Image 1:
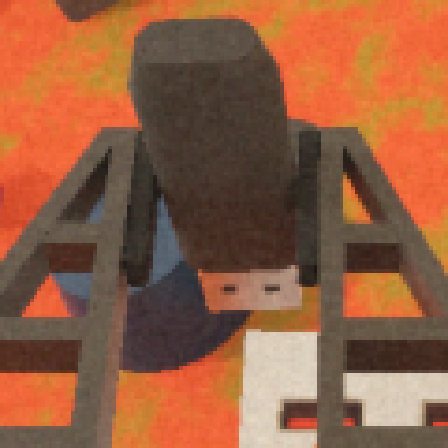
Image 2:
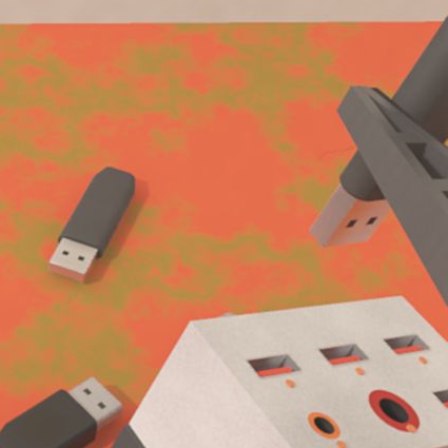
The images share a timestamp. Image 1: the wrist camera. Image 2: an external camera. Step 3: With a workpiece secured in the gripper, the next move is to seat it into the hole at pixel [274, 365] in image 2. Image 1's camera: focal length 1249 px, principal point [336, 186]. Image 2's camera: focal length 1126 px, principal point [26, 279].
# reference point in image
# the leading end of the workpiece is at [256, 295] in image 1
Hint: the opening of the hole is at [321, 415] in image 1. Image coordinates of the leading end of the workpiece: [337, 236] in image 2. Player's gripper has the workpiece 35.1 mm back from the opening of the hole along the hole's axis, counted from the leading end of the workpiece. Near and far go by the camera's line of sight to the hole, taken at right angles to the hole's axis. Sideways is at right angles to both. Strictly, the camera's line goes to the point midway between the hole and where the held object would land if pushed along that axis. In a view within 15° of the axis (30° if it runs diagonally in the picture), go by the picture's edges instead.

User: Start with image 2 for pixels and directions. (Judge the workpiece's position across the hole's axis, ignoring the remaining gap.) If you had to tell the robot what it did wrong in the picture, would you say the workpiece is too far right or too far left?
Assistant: I'd say it's too far left.
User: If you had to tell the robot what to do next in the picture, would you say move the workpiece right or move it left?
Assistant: I'd say move it right.
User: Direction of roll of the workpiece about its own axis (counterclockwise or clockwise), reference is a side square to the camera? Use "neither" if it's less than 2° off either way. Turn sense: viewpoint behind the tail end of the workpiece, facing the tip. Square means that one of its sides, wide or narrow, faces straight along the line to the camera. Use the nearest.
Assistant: clockwise
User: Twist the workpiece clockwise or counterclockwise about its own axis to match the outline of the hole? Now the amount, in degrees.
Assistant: clockwise, 1°
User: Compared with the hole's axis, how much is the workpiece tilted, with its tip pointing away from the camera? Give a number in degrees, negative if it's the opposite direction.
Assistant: 5
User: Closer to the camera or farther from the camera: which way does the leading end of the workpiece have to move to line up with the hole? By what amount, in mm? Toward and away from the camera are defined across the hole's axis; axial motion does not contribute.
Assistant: farther, 7.2 mm
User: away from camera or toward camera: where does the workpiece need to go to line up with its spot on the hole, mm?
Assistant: away from camera, 7.2 mm
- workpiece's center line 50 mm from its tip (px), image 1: [196, 45]
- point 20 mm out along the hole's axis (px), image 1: [319, 350]
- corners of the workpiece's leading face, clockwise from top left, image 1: [211, 281], [303, 278], [302, 309], [209, 312]
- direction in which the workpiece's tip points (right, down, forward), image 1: [0.06, 0.55, 0.83]
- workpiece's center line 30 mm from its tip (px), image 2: [430, 104]
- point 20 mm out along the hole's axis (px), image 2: [323, 293]
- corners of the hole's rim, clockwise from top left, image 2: [246, 360], [287, 354], [301, 370], [260, 377]
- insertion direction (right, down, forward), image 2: [-0.35, 0.74, 0.57]
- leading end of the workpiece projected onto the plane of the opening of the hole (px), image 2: [247, 371]
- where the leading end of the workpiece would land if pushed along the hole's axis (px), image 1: [268, 418]
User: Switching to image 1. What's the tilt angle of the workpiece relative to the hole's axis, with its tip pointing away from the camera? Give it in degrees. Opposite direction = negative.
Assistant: 3
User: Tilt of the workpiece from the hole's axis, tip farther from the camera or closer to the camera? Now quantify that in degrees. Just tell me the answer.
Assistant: farther, 3°
